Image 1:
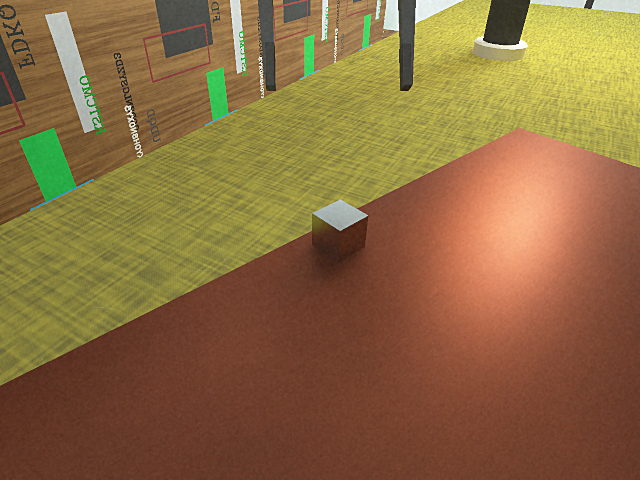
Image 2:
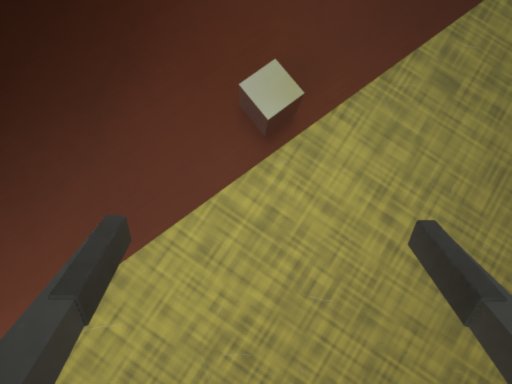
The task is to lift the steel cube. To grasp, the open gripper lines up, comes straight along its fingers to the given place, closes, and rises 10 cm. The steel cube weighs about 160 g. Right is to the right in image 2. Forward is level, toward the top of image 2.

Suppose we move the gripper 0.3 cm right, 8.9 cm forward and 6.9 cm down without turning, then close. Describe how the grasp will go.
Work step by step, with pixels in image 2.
Open fingertips: (187, 86) and (342, 91)
Their height above the table: 1.7 cm
Way in: clear.
The fingers overlap it by 1.7 cm from their tips.
Width at the pads: 3.7 cm
Once gripped, the pads press on it head-on.
Weight: about 160 g
Center of mass: (269, 99)
The pads can hold that.
Answer: It's held firmly, and lifts cleanly.
